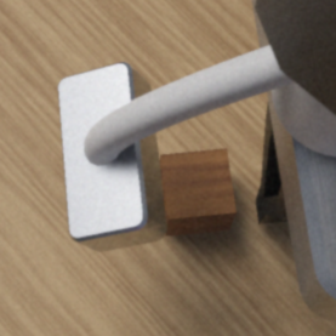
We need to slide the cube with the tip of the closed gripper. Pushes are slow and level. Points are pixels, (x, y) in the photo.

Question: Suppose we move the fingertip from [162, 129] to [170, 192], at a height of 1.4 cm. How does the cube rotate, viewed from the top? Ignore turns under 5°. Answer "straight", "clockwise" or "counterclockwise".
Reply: counterclockwise
